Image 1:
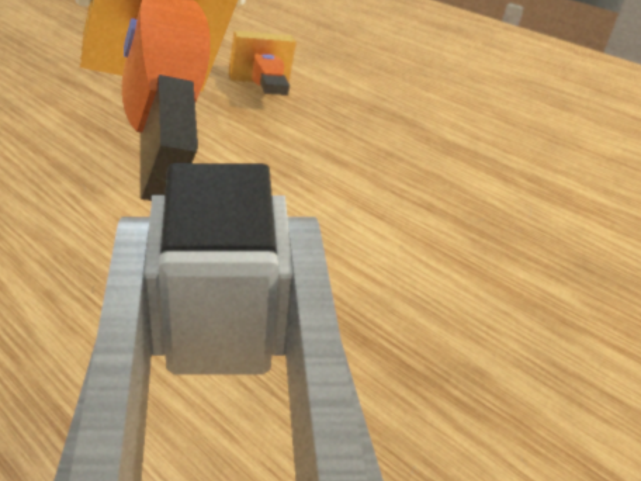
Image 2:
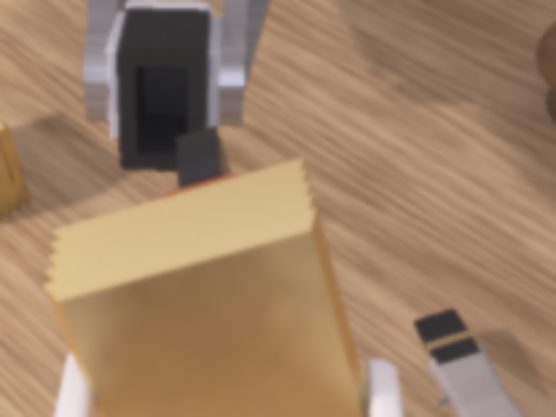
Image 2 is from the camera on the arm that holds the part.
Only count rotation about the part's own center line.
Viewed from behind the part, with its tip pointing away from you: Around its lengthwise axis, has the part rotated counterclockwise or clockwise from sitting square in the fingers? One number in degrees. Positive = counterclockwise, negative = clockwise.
18
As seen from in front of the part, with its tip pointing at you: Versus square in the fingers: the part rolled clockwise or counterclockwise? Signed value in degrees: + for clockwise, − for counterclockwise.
18
